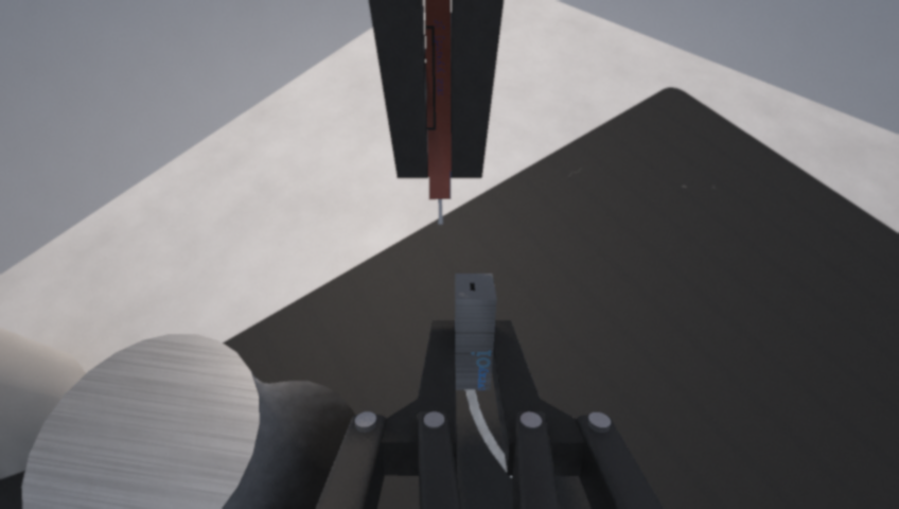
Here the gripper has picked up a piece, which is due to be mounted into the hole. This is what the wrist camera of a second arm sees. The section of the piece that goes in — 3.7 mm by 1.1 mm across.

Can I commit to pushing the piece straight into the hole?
No. Tilt the piece's rear end 7° closer to the camera, pivoting on its leading end. Shift the piece 9.0 mm right and 1.8 mm closer to the camera. Then push it straight in.

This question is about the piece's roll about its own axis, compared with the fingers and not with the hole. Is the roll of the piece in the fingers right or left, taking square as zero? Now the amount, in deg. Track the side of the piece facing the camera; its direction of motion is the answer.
Hard to tell from this view: probably between 22° left and 12° right. A closer look or another angle would help.

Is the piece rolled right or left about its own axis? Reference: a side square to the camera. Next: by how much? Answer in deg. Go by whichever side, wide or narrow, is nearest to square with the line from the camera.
Hard to tell from this view: probably between 18° left and 16° right. I'd look again from closer, or from another side.
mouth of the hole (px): (472, 286)
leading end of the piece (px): (440, 222)
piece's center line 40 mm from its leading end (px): (438, 55)
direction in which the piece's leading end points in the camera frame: [0.00, 0.92, 0.39]

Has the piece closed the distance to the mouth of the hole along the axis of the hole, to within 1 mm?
no
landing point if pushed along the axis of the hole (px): (441, 282)
